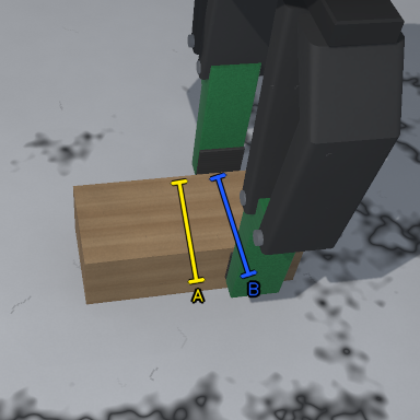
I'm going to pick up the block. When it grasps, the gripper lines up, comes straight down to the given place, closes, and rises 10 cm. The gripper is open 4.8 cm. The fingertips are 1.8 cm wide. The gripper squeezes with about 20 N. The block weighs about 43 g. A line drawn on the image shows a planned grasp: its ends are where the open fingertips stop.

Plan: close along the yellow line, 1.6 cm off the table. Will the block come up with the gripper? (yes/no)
yes
